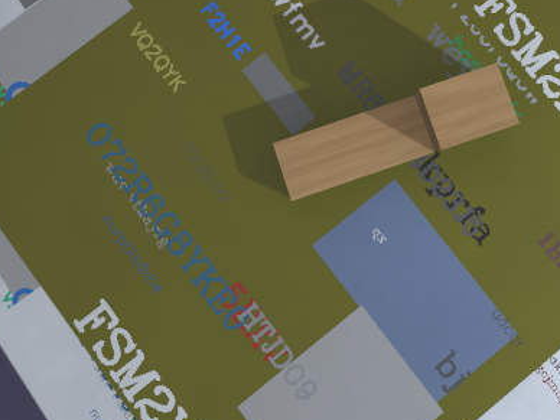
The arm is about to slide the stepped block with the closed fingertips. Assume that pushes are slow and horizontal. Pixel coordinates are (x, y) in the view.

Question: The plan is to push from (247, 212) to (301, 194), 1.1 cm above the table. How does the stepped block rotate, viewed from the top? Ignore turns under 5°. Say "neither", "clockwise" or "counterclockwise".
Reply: neither
